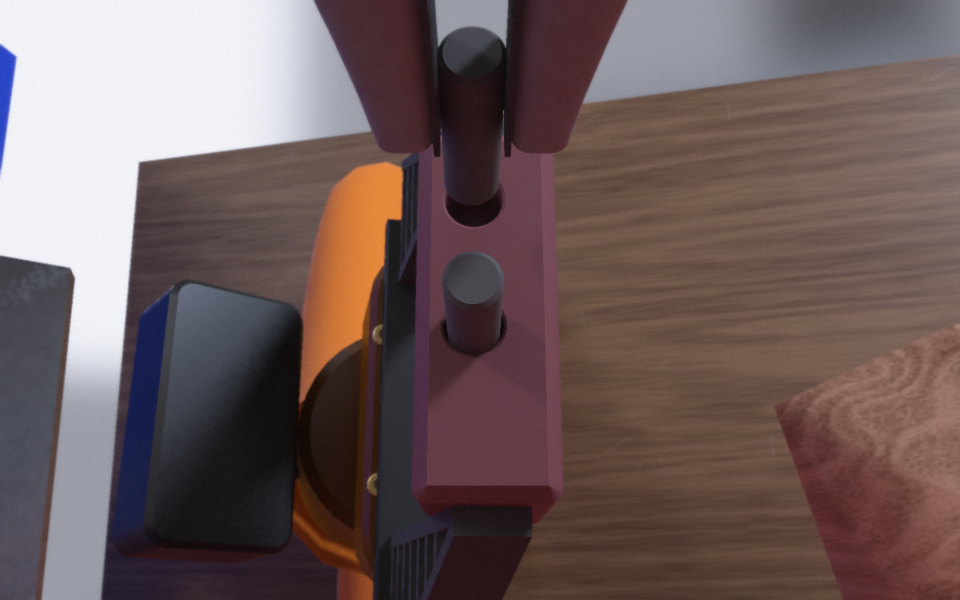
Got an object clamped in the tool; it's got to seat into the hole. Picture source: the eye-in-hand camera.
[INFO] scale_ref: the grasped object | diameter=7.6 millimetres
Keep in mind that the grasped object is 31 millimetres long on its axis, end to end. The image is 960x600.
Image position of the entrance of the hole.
(473, 199)
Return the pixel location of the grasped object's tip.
(471, 182)
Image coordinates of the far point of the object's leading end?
(471, 162)
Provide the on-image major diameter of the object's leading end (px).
46
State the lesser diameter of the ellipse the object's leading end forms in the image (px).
41
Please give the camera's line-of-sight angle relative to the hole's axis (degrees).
24
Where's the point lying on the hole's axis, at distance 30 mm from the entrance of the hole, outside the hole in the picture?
(472, 92)
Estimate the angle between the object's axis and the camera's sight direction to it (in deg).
27
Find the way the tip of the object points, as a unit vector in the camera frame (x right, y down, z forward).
[-0.01, 0.34, 0.94]
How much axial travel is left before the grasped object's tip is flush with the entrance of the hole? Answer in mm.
8.4 mm
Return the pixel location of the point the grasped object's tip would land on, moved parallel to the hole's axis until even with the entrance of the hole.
(471, 207)
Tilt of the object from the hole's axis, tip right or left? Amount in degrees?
0°
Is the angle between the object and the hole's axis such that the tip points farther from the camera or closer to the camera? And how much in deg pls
2° closer
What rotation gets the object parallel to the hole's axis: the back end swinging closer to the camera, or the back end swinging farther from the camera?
Closer
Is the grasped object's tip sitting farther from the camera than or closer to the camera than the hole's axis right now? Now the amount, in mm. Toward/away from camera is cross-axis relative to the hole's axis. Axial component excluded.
1.3 mm closer
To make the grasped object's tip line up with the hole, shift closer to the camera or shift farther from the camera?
Farther
